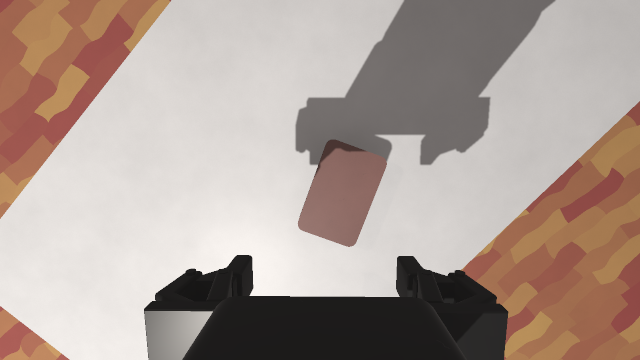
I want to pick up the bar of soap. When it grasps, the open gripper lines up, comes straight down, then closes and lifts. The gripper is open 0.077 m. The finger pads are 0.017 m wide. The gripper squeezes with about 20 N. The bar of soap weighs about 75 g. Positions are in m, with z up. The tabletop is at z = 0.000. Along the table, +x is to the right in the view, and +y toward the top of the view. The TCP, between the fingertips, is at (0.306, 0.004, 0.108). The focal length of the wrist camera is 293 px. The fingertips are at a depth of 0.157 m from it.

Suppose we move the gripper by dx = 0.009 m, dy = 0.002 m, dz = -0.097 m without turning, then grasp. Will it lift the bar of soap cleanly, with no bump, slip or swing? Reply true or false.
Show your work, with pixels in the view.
Open fingertips: (289, 219) and (378, 220)
Their height above the table: 0.010 m
Way in: clear.
The fingers overlap it by 0.013 m from their tips.
Width at the pads: 0.056 m
Once gripped, the pads press on it about 10° from head-on.
Weight: about 75 g
Center of mass: (340, 191), 0.027 m horizontally from the middle of where it's gripped
The pads can hold that.
Answer: true

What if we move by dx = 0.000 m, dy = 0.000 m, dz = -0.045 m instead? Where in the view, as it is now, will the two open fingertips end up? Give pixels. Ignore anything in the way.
(268, 242) and (380, 243)

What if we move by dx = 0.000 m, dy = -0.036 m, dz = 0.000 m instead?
(255, 333) and (393, 334)

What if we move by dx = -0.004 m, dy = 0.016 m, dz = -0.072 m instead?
(269, 211) and (368, 211)

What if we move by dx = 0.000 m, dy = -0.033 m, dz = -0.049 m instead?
(270, 285) and (378, 286)
